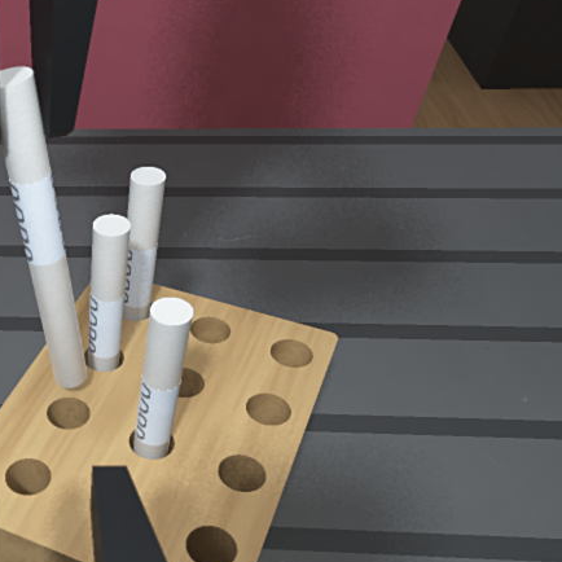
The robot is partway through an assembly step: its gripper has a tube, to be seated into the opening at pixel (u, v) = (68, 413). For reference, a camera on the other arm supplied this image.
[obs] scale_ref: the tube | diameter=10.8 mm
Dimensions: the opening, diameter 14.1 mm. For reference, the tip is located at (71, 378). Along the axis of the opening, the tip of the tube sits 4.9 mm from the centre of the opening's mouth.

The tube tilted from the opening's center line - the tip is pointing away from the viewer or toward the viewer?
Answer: Toward
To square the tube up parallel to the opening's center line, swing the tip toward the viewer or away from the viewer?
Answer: Away
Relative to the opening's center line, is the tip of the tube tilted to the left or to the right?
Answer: Right
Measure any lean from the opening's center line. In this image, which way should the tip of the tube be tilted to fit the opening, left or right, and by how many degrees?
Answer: Left, 9 degrees
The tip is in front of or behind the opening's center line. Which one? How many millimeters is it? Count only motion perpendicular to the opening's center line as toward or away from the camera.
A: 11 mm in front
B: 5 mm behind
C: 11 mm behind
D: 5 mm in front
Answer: C
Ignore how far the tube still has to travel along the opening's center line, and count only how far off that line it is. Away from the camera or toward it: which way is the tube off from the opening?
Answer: away
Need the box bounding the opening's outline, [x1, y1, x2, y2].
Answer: [46, 397, 90, 429]
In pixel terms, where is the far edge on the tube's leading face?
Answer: (71, 368)
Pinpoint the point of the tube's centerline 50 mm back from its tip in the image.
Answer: (43, 243)
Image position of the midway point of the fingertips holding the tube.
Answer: (17, 134)
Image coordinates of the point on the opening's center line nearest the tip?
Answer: (68, 402)
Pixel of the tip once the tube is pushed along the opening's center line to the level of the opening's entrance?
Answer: (71, 388)
